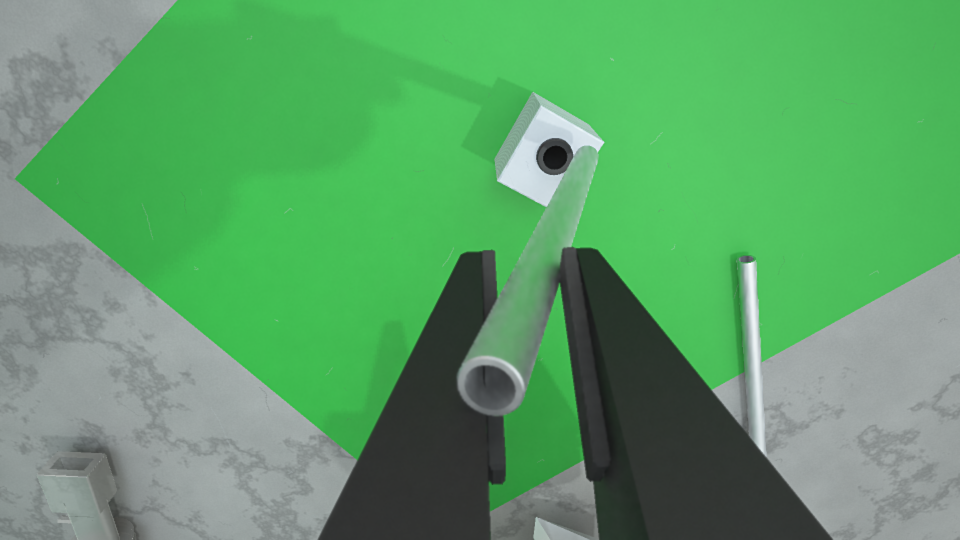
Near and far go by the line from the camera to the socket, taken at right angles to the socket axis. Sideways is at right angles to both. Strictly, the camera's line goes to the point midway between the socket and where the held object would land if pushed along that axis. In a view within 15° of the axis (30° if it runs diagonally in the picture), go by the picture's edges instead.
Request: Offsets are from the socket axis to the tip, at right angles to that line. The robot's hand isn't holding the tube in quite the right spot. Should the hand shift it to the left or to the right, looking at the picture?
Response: It should shift it to the left.
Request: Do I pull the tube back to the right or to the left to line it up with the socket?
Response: left
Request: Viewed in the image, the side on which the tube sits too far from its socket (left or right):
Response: Right
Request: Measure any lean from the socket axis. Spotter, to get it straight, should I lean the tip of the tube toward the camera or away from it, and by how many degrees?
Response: Toward the camera, 11.8°
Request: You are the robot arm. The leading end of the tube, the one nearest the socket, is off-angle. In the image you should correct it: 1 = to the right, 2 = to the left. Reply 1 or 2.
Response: 2
